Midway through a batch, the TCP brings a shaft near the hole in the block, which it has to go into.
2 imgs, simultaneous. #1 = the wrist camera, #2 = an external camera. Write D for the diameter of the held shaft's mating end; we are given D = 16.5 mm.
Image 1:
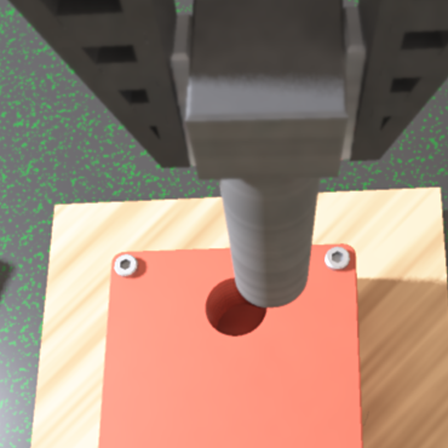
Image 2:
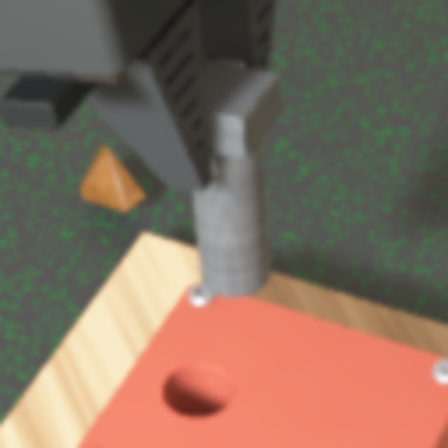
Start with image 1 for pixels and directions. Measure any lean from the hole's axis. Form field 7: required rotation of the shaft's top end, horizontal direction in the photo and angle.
Left, 3°

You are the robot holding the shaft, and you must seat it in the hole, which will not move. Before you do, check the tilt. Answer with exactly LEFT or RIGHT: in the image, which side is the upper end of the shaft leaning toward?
RIGHT

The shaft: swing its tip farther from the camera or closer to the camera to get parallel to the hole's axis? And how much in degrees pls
farther, 3 deg

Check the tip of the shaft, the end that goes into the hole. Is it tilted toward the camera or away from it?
Toward the camera

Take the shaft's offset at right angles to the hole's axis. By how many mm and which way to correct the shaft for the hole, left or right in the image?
10.3 mm left

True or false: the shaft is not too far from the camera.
True

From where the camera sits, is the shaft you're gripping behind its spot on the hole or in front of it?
In front
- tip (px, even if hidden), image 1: (271, 277)
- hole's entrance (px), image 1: (236, 306)
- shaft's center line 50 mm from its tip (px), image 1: (267, 87)
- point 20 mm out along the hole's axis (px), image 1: (226, 275)
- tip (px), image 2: (235, 279)
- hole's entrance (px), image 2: (198, 390)
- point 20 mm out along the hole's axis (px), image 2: (195, 332)
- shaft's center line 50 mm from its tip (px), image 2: (222, 106)
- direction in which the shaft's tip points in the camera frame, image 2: [0.03, 0.82, 0.57]
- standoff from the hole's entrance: 28.9 mm
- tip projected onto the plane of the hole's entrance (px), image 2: (238, 364)
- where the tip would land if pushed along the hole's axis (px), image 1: (277, 322)

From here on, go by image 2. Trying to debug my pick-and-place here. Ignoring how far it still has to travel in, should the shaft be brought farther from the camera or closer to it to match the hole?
Closer
